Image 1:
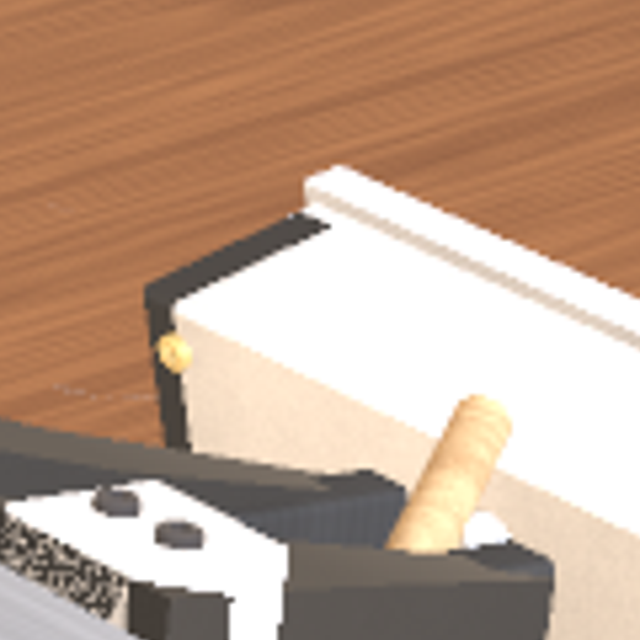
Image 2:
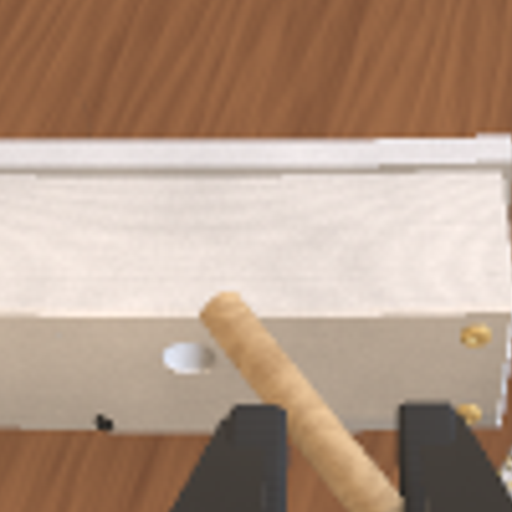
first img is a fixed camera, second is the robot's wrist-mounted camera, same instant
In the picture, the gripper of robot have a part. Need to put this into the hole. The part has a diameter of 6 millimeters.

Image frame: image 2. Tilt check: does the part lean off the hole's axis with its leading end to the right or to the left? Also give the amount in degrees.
left, 33 deg
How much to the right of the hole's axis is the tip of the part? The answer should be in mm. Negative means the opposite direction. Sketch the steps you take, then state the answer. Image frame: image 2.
Leading end at (219, 308), hole at (190, 358)
Gap along the axis ≈ 4.2 mm
Pushed straight in, it lands at (221, 281)
Its miss has a component of 26.7 px to the right
Scale that way ≈ 7.44 px/mm
Offset = 26.7 / 7.44 = 3.6 mm
Answer: 3.6
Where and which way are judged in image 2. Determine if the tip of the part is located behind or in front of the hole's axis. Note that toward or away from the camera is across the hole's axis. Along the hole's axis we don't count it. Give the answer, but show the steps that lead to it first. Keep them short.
Image 2: leading end at (219, 308), hole at (190, 358)
Image 1: leading end at (482, 421), hole at (490, 546)
Let g be the gap along the axis, d the offset away from image 2's camera, and s the offset to the right in image 2
s ≈ 3.6 mm
In image 2 it looks -6.8 mm out along the axis: 0.83 g + 0.55 d - 0.01 s = -6.8
In image 1 it looks -10.9 mm across the axis (down is positive): 0.72 d + 0.69 s = -10.9
Solving: g = 4.2 mm, d = -18.6 mm
Answer: in front
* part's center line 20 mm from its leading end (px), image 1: (431, 527)
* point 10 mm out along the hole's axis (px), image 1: (416, 585)
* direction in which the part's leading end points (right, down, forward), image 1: [0.15, -0.61, 0.78]
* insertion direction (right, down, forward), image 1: [0.67, -0.46, 0.58]
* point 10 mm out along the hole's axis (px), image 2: (186, 418)
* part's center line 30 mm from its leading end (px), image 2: (352, 476)
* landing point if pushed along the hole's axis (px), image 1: (514, 405)
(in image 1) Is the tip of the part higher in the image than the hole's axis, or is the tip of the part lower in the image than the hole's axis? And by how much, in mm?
higher, 11.1 mm
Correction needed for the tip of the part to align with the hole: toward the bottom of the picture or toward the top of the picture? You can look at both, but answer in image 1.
down
